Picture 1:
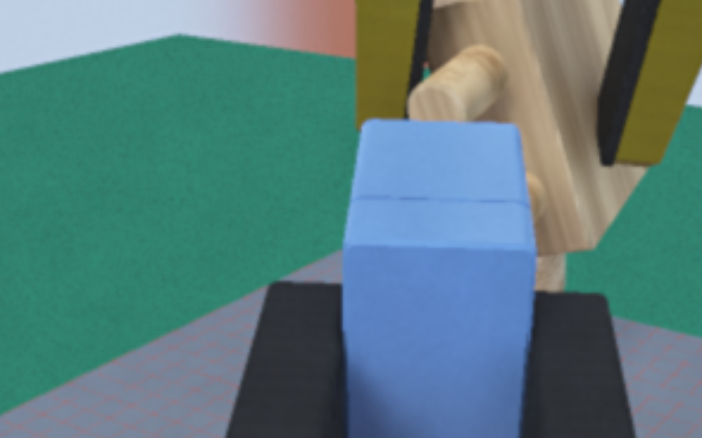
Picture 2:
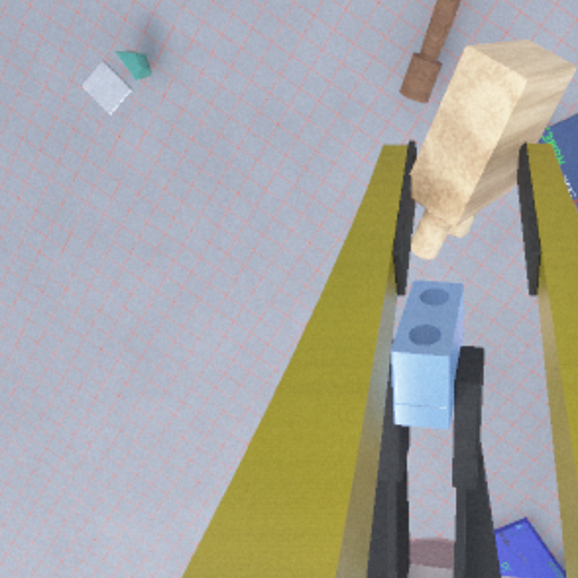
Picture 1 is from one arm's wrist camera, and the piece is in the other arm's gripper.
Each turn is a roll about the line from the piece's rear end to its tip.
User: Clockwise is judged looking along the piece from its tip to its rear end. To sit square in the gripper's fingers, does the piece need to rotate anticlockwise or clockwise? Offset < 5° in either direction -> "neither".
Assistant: Clockwise
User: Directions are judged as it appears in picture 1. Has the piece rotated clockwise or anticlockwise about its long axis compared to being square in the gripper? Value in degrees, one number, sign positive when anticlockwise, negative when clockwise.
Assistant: 28
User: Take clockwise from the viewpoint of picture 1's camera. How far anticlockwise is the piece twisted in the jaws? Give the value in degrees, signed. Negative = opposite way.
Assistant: 28
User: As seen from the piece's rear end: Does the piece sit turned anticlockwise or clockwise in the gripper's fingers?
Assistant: Clockwise
